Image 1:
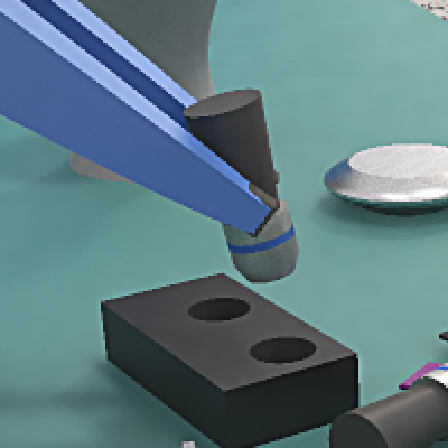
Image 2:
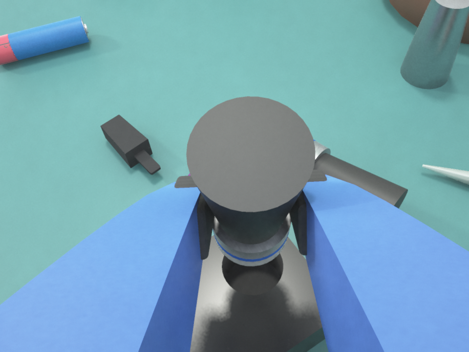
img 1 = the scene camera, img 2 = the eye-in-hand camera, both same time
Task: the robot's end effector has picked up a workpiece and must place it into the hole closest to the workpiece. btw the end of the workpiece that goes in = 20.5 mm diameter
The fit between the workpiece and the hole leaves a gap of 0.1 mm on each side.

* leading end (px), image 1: (271, 273)
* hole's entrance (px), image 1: (283, 350)
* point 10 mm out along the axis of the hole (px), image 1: (281, 320)
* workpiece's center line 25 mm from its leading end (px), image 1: (249, 196)
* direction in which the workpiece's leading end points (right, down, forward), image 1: [0.22, 0.87, 0.44]
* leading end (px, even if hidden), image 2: (251, 235)
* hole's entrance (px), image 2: (252, 265)
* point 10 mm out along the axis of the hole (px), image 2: (251, 252)
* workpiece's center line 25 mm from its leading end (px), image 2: (250, 205)
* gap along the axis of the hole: 25.4 mm
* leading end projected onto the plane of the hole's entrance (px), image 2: (252, 270)
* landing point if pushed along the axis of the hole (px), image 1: (276, 350)
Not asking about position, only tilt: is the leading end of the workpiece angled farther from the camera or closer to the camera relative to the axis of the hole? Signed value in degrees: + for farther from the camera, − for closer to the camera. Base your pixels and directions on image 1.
0
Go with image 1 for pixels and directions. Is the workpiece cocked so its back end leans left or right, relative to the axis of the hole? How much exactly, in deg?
12° left
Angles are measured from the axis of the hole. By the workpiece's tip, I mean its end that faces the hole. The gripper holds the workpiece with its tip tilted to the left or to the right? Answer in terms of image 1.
The tip is tilted to the right.
